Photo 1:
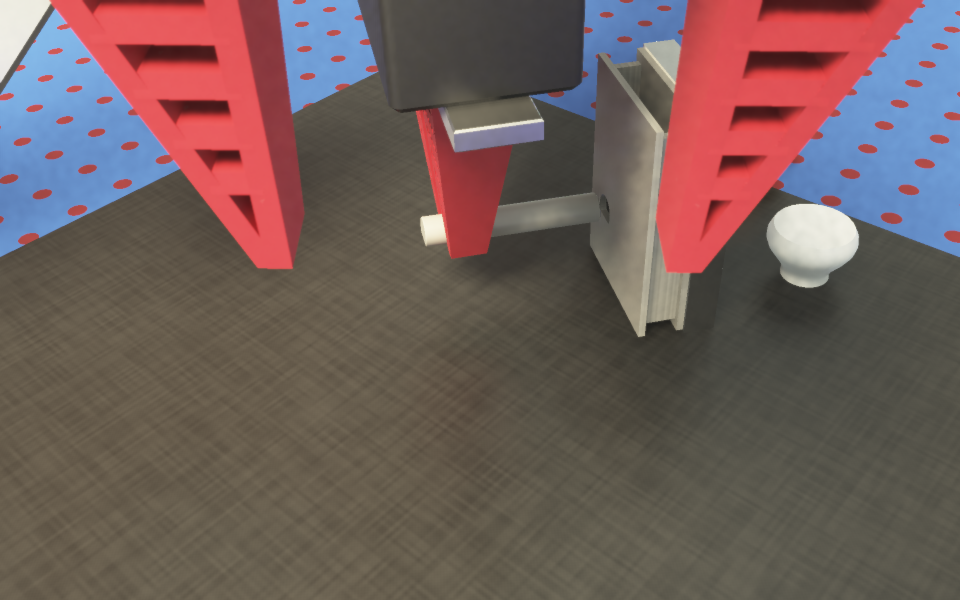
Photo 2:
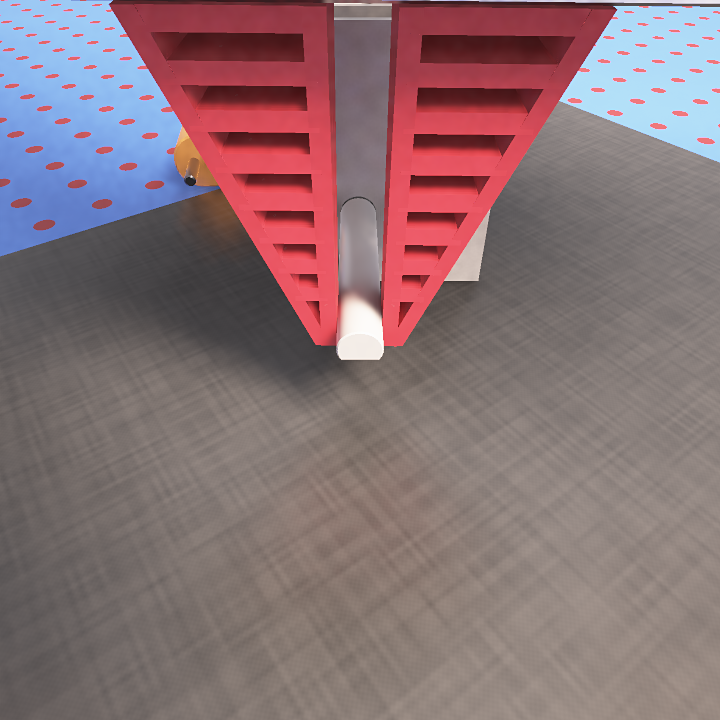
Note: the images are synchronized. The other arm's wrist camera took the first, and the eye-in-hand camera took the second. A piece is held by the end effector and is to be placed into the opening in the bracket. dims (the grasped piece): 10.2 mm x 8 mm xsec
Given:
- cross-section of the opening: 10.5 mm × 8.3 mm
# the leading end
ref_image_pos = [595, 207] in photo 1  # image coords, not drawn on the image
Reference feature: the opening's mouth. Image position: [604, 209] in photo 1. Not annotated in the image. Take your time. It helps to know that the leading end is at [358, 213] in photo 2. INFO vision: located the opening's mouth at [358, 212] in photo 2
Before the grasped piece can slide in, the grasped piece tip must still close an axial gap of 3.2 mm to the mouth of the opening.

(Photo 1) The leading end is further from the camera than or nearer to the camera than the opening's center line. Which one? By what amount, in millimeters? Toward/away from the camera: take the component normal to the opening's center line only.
nearer, 1 mm
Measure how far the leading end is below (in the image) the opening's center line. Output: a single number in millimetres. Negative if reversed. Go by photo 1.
-1
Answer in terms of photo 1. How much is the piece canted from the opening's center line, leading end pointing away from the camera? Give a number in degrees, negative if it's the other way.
1
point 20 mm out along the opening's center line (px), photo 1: [547, 218]
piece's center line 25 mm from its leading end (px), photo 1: [524, 217]
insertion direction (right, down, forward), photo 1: [0.98, -0.16, 0.14]
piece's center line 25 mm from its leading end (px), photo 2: [358, 262]
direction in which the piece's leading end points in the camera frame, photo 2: [-0.01, -0.68, 0.74]
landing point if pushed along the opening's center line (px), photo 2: [358, 208]
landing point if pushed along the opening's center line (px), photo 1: [605, 205]
